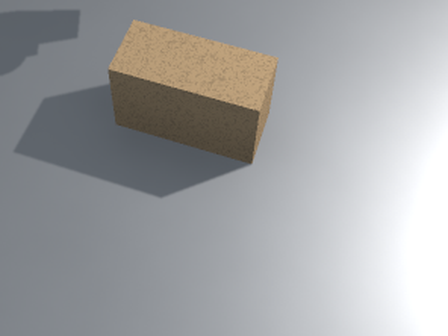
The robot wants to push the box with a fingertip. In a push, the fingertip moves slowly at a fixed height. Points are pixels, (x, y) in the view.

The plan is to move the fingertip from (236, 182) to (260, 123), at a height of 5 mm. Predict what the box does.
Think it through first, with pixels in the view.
In the view, it goes mostly up.
The center of mass is at (193, 92). Projected to the push's height, it's at (192, 113).
The push's line passes right of the center of mass.
Pushing up, right of the center of mass, turns it counterclockwise.
Answer: It slides, and turns counterclockwise by about 40° (seen from above).
